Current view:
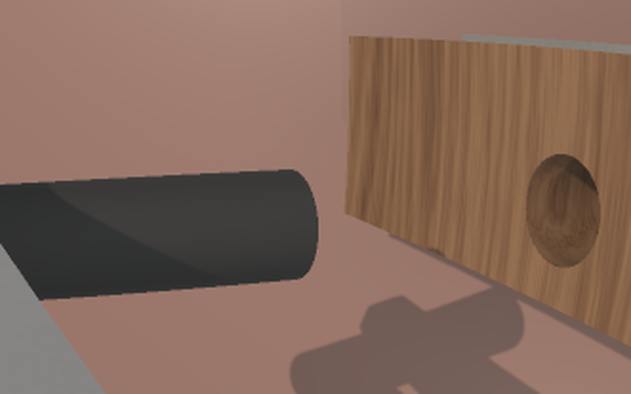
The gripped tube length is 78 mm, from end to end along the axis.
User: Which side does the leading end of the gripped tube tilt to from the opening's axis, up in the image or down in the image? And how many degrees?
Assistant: 0°
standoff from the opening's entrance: 43.3 mm
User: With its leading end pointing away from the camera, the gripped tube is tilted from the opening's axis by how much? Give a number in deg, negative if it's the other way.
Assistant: -1
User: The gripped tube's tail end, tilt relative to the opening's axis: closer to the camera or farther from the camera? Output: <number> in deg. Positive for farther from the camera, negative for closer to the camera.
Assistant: 1
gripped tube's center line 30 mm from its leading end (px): x=46, y=240
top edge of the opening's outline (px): x=557, y=154
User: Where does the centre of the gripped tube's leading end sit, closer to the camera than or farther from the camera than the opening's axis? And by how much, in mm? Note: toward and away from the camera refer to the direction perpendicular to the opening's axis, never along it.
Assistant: farther, 4.3 mm
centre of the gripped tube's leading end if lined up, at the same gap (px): x=310, y=228
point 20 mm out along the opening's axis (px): x=461, y=218
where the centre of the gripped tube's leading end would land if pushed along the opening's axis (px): x=540, y=208
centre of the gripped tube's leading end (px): x=292, y=224
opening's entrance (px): x=561, y=210
